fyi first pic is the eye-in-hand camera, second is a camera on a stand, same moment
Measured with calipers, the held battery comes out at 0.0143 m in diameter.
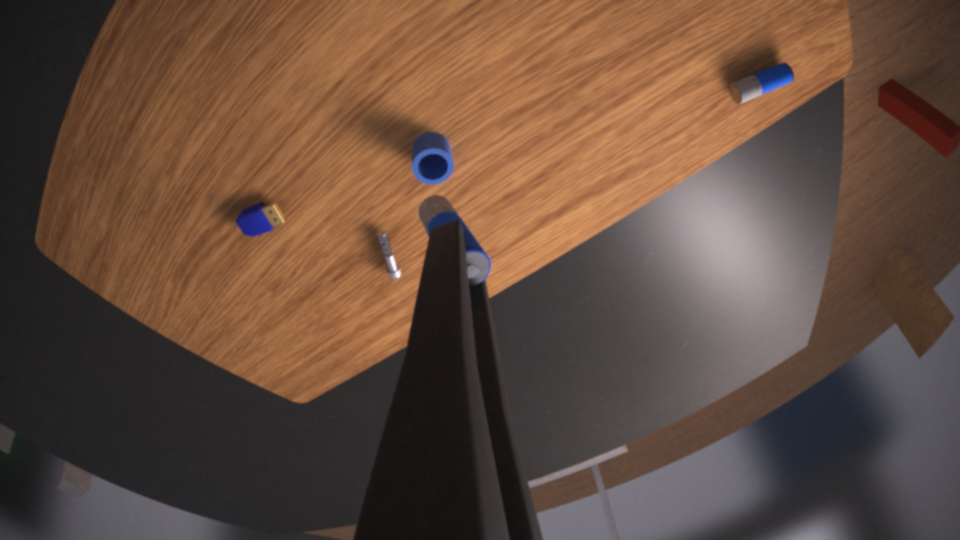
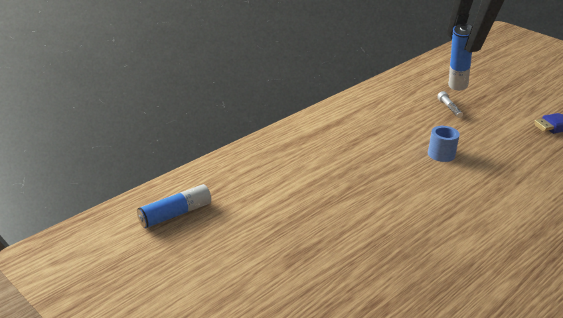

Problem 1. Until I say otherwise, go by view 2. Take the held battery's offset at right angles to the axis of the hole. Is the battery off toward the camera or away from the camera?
toward the camera

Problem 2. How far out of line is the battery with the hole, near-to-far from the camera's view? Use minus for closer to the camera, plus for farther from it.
-2.5 mm

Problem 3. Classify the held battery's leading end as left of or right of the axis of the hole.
Right

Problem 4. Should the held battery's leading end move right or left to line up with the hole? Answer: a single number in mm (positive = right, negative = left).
-2.7

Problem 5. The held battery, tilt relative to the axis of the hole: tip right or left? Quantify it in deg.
Right, 4°

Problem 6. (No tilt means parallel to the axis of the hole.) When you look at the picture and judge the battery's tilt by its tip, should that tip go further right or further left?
The tip should go further left.

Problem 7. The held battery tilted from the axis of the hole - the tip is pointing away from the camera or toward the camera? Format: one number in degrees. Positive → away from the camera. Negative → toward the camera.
+16

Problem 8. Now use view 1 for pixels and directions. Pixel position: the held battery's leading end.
(434, 210)

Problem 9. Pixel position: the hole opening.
(433, 167)

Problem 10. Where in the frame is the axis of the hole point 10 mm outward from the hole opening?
(434, 177)

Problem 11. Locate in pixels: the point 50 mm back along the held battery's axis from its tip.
(470, 269)

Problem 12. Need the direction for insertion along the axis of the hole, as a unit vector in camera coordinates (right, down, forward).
[-0.15, -0.69, 0.71]

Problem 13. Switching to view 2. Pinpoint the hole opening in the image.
(445, 132)

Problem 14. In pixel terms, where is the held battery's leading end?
(458, 84)

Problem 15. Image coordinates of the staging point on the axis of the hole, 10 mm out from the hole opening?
(447, 121)

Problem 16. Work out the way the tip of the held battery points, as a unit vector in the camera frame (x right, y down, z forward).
[0.12, 0.68, 0.73]

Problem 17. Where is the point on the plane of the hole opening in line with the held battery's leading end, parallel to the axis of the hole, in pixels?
(448, 134)

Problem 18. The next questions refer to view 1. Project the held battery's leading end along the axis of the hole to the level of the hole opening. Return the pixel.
(430, 161)
